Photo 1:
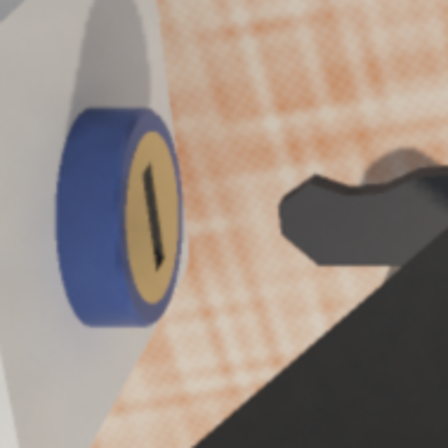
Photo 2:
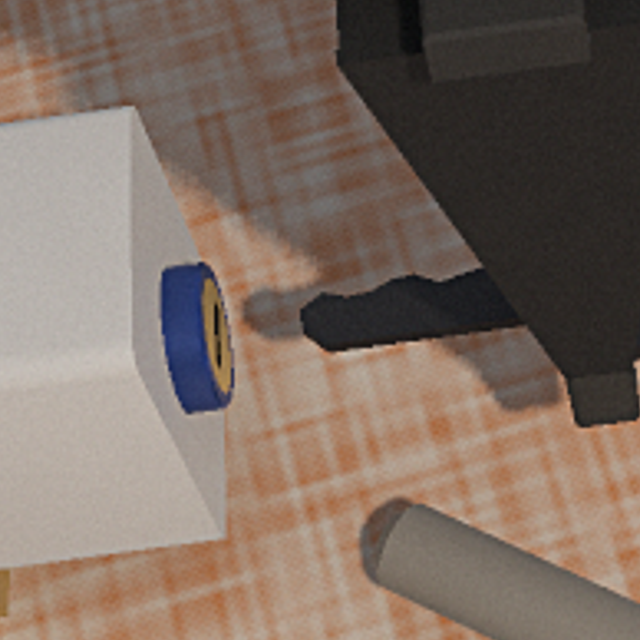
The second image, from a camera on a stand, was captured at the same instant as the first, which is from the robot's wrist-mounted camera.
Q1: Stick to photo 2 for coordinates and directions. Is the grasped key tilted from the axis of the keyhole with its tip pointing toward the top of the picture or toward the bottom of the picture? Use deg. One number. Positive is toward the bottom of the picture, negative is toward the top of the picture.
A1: 0
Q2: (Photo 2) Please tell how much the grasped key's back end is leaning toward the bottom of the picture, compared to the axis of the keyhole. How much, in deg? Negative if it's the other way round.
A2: 0
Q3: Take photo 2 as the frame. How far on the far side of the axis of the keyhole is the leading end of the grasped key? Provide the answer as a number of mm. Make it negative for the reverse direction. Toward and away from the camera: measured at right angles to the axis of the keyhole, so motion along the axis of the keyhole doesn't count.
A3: 0.2
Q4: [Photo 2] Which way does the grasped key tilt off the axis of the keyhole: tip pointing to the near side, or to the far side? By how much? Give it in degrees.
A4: 0°
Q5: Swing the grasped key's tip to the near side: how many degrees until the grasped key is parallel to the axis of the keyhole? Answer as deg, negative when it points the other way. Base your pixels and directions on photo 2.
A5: 0
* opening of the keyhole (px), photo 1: (153, 217)
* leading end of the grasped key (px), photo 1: (281, 215)
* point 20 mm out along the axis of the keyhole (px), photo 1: (383, 218)
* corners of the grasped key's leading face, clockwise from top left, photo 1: (282, 195), (285, 223), (280, 234), (277, 206)
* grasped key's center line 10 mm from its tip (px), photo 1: (396, 215)
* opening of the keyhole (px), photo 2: (217, 335)
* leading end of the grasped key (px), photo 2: (302, 322)
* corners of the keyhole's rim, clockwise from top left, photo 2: (213, 298), (218, 310), (220, 372), (215, 360)
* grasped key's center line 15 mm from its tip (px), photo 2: (417, 306)
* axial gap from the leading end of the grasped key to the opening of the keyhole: 11.1 mm
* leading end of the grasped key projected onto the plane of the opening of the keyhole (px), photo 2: (217, 334)
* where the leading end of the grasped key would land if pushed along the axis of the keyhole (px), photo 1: (153, 215)
